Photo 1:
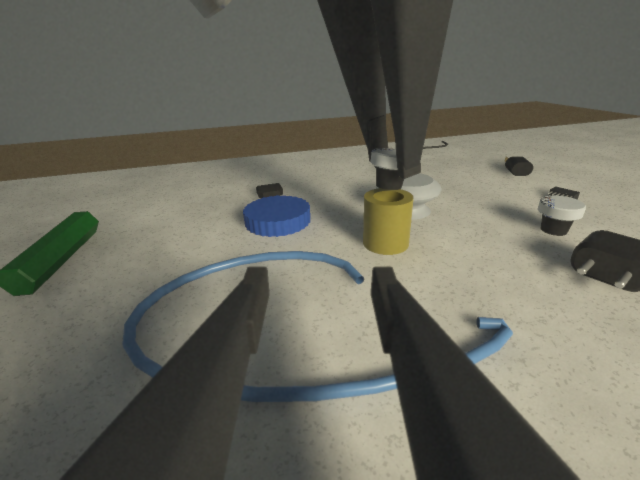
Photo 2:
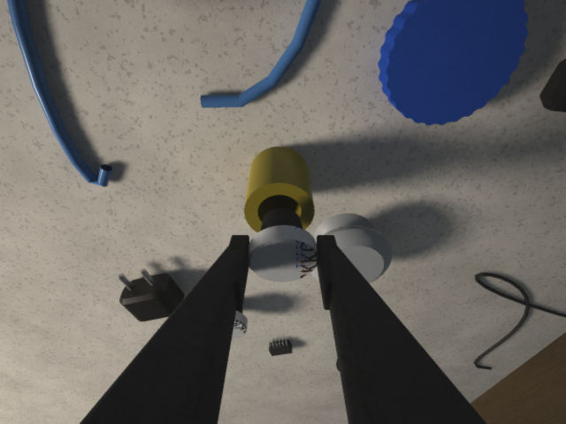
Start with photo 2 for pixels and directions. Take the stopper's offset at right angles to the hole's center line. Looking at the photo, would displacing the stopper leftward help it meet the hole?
Yes
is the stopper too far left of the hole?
no
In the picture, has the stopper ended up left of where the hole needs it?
No
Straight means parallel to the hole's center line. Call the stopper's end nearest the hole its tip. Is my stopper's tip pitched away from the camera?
No.
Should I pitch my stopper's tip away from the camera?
Yes.
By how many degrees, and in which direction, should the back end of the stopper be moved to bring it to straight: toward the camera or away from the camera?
7°, toward the camera
